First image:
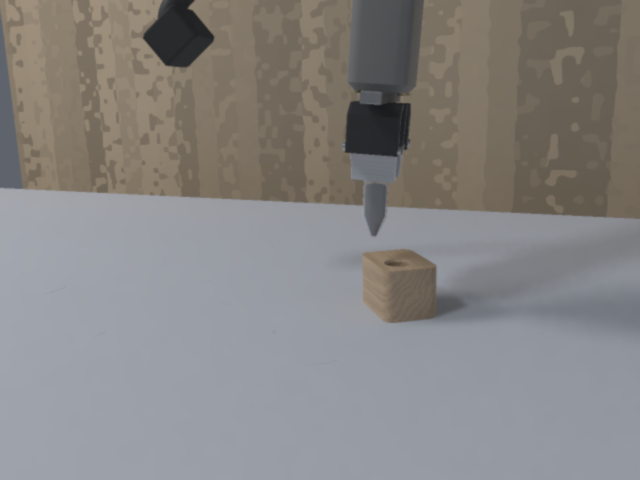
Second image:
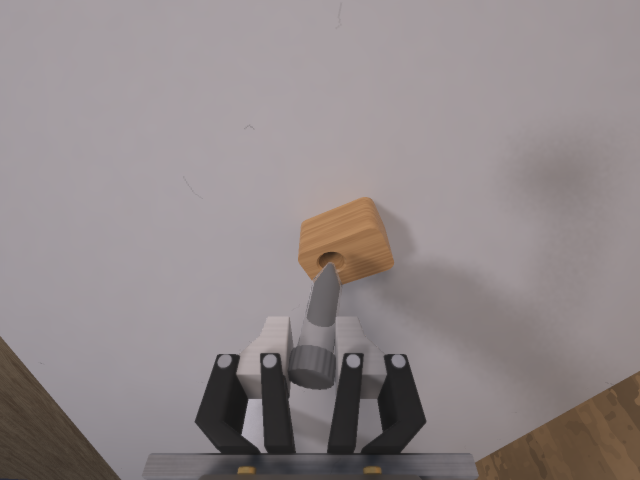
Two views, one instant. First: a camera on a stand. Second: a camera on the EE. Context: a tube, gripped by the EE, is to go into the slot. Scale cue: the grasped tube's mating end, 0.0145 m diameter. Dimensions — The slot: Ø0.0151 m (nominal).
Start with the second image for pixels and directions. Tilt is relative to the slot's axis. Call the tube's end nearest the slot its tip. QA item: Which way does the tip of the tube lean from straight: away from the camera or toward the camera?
The tip leans 4° toward the camera.
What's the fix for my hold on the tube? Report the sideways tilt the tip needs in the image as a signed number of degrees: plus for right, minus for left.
-9°
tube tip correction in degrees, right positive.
-9
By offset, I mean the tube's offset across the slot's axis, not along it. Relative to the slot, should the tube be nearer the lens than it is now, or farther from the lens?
Farther
